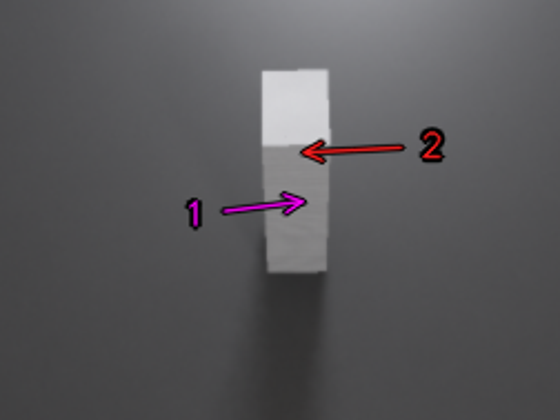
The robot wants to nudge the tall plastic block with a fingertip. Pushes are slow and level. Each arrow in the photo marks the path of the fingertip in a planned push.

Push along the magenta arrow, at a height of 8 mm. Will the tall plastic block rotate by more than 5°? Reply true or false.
true
